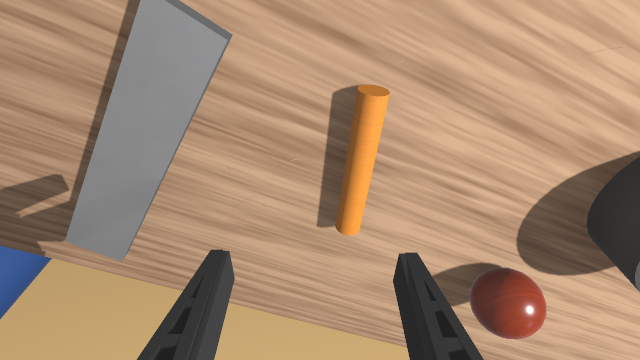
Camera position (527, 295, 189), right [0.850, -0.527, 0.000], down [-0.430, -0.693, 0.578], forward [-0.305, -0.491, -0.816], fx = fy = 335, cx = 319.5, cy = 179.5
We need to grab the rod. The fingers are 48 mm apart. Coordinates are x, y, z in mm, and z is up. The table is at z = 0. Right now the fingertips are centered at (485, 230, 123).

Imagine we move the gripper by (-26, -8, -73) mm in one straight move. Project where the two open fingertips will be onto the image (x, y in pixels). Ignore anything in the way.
(233, 179) and (328, 180)

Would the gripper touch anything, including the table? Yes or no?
No

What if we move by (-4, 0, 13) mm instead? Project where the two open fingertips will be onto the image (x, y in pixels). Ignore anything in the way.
(212, 307) and (392, 309)

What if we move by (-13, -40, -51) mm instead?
(288, 239) and (386, 240)

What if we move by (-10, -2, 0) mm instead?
(213, 280) and (369, 282)
